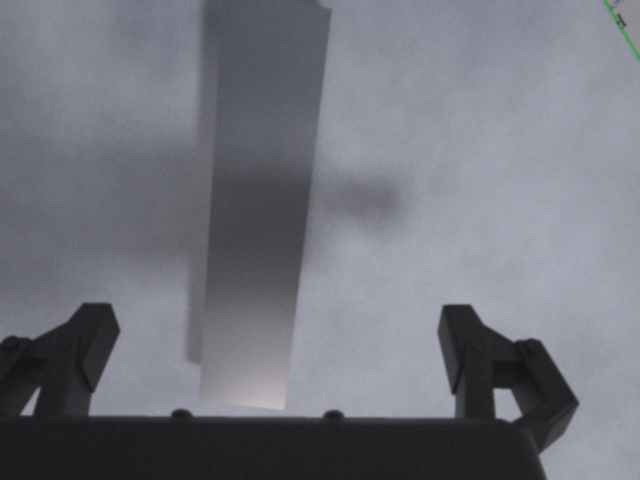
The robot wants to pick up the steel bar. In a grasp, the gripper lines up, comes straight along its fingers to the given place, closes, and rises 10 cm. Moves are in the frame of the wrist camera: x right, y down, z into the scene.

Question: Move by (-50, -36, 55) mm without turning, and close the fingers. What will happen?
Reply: A finger hits the steel bar on the way in.

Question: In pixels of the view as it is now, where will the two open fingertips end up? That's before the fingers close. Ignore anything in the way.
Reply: (51, 212) and (292, 212)

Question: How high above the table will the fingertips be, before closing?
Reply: 7 mm

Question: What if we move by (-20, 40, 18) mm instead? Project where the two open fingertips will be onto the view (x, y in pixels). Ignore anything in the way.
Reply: (79, 421) and (370, 423)
